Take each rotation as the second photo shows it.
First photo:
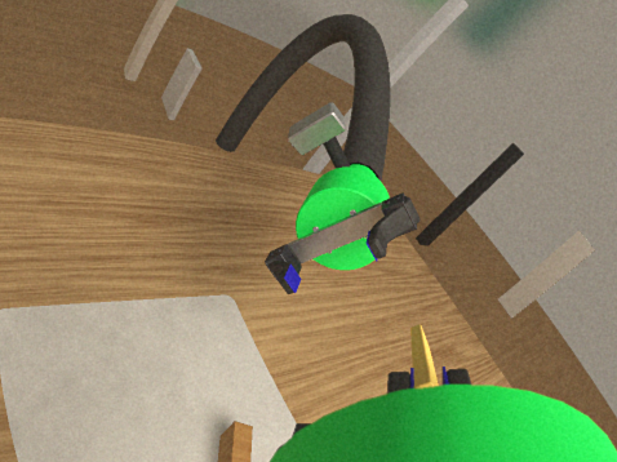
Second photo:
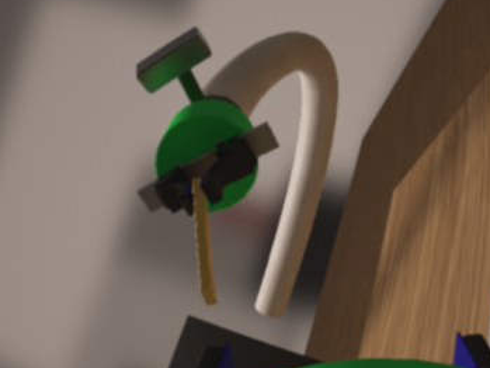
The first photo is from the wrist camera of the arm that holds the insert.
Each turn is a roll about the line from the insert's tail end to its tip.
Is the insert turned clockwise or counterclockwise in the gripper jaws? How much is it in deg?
clockwise, 17.8 degrees
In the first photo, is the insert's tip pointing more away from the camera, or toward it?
away
